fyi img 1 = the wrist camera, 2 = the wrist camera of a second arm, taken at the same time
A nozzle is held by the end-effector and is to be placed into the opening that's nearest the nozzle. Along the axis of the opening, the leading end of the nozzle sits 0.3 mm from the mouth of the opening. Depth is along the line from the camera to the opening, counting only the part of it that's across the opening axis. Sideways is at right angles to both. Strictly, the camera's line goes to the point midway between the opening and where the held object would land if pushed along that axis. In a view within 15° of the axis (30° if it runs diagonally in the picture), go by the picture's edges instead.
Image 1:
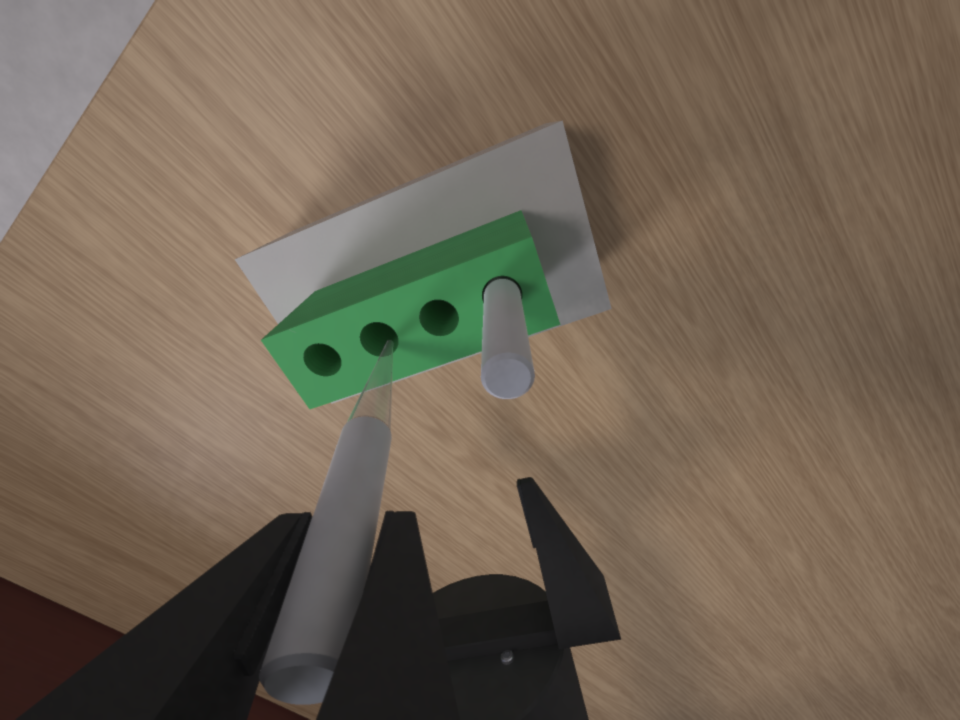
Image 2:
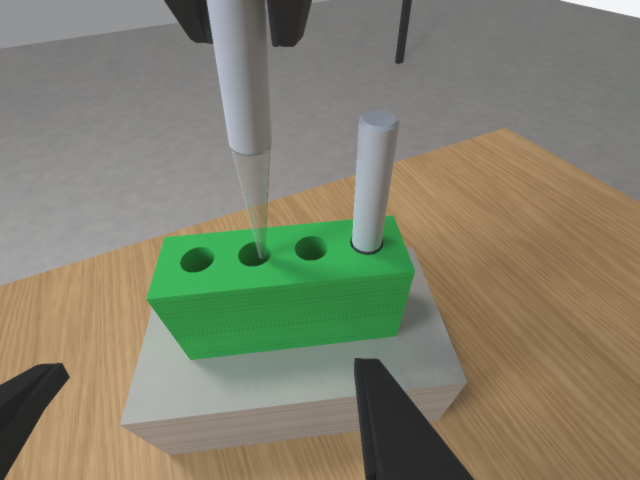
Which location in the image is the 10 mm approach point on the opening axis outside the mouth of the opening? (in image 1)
[372, 352]

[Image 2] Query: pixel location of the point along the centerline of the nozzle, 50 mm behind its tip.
[251, 150]

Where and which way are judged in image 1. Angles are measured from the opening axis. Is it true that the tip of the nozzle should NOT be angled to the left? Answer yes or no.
yes

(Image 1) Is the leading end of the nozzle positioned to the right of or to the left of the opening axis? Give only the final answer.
Right

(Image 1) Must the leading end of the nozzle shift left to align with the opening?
Yes

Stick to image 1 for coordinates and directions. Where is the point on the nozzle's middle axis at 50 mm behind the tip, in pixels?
[368, 429]

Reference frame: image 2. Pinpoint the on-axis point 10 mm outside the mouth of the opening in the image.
[250, 236]

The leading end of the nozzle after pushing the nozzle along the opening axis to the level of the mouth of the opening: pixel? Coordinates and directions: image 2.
[262, 257]

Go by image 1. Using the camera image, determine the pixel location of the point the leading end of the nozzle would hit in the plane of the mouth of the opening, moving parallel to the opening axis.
[390, 342]

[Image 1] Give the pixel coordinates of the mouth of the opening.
[379, 339]

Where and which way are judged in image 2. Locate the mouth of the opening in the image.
[254, 253]

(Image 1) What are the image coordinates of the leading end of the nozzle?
[390, 342]

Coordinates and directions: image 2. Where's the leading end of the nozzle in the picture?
[262, 256]

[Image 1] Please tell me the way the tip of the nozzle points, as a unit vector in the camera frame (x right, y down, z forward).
[-0.10, -0.47, 0.88]

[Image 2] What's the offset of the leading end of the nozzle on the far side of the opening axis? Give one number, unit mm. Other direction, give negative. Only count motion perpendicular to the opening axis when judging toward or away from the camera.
-3

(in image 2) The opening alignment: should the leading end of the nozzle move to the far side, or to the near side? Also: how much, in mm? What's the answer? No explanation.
Far side, 3 mm

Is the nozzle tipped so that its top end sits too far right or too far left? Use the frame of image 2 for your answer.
right

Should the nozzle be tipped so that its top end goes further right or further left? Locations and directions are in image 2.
left
